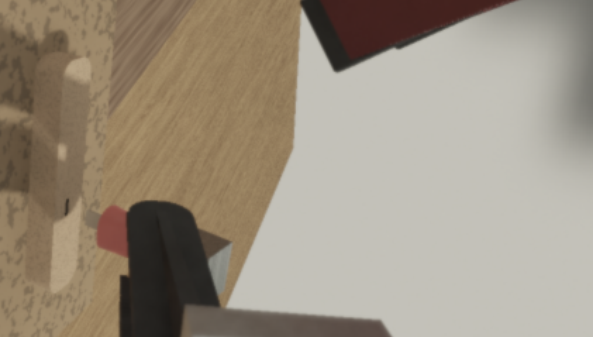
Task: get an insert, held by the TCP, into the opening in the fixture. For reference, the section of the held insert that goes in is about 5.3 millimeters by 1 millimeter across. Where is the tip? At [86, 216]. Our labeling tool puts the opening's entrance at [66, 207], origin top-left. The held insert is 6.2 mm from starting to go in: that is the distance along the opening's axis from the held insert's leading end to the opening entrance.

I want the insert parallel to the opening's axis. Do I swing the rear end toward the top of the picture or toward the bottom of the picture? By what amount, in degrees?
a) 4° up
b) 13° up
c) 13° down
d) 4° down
a
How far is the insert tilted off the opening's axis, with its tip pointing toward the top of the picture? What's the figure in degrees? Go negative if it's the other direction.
4
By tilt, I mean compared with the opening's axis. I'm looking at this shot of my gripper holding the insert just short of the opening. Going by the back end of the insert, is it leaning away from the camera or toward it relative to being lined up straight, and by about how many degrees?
Toward the camera, 7°
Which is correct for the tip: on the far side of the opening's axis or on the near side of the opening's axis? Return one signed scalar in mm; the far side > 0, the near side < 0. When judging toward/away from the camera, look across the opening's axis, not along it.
3.2
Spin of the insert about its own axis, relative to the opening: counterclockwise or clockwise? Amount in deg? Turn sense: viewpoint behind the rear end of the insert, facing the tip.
Can't tell exactly from this view: probably between 15° clockwise and 24° counterclockwise. I'd look again from closer, or from another side.
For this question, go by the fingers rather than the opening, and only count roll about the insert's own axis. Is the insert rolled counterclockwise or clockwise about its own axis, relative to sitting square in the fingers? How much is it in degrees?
Can't tell exactly from this view: somewhere between 9° clockwise and 31° counterclockwise. A closer look or another angle would help.
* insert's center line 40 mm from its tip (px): [193, 264]
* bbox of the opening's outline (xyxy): [64, 197, 68, 216]
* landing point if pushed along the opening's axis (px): [70, 211]
